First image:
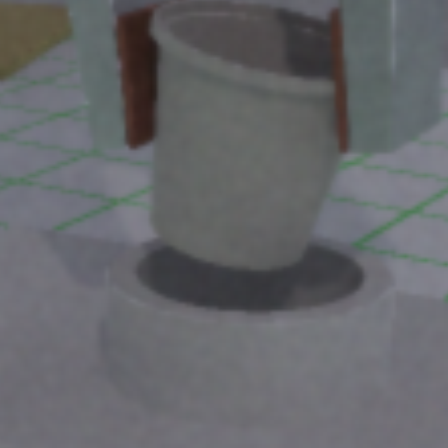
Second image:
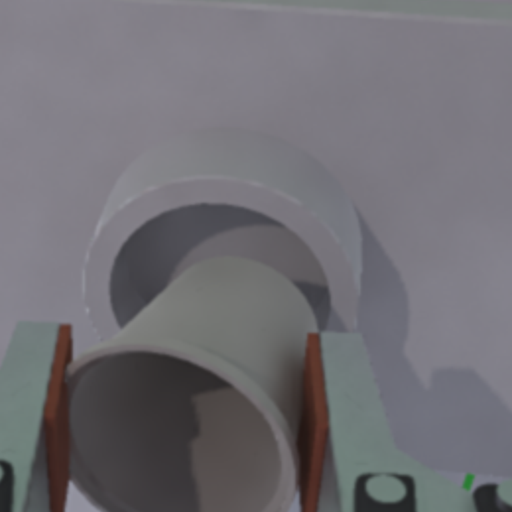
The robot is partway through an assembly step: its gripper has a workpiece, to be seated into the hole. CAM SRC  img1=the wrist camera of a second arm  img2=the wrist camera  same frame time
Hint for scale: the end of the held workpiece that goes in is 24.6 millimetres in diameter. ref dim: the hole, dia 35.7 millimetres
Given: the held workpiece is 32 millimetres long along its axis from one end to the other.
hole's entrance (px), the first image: [250, 271]
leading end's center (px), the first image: [227, 233]
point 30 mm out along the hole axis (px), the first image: [255, 82]
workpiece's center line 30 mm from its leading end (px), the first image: [268, 52]
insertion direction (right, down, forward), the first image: [-0.01, 0.94, 0.34]
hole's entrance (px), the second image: [218, 300]
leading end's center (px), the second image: [241, 324]
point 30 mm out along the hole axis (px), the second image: [192, 421]
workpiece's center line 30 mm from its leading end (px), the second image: [173, 444]
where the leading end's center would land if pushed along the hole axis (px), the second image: [245, 305]
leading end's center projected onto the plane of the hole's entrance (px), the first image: [226, 266]
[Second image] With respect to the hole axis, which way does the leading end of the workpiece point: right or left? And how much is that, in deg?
right, 11.9°
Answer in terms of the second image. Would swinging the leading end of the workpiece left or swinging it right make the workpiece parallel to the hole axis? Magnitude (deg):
left, 11.9°
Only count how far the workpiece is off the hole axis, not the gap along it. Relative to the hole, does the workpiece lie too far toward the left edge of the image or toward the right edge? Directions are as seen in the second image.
It lies too far toward the right edge.
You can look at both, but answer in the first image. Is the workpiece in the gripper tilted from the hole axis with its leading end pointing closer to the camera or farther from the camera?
farther
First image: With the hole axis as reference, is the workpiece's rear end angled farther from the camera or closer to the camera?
closer
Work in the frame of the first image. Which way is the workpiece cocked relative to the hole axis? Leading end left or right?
left
